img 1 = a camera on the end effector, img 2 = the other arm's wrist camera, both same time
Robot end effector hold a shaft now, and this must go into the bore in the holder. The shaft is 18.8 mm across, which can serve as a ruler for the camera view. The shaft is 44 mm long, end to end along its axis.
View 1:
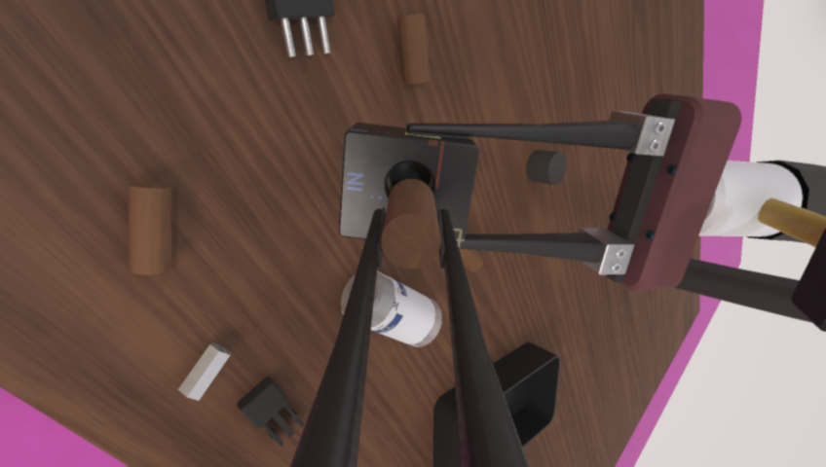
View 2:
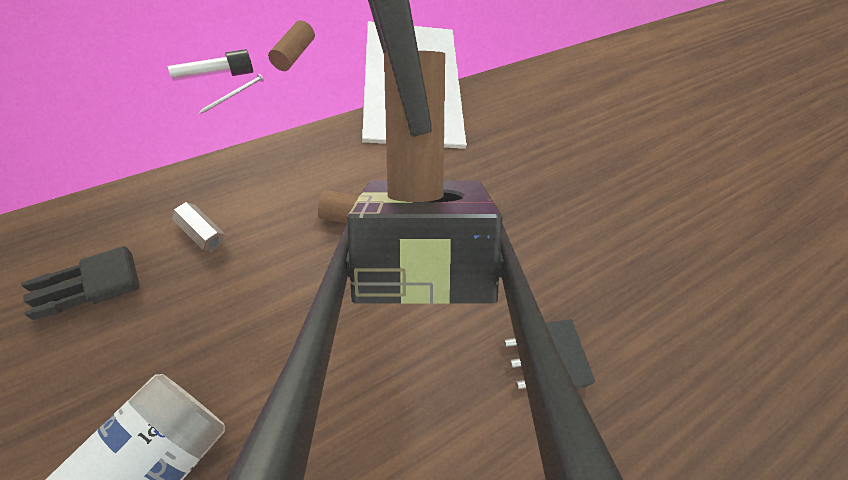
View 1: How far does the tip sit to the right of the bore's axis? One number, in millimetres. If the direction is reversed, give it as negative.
+0.7
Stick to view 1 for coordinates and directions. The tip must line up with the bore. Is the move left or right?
Left
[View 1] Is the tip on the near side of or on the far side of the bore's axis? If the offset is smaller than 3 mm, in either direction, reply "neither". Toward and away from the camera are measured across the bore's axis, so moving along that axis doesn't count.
Far side
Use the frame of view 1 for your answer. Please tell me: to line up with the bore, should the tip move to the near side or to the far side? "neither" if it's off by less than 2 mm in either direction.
Near side
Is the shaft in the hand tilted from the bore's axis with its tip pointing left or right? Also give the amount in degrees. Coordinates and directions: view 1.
0°
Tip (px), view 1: x=411, y=201
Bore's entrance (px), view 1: x=409, y=185
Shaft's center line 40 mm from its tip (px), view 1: x=411, y=236
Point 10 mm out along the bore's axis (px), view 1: x=409, y=192
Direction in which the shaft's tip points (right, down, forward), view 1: [0.00, -0.35, 0.94]
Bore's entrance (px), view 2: x=434, y=195
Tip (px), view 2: x=415, y=195
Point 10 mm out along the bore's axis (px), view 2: x=434, y=165
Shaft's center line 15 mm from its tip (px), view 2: x=415, y=150
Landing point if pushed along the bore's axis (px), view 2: x=415, y=196
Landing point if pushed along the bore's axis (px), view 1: x=411, y=201
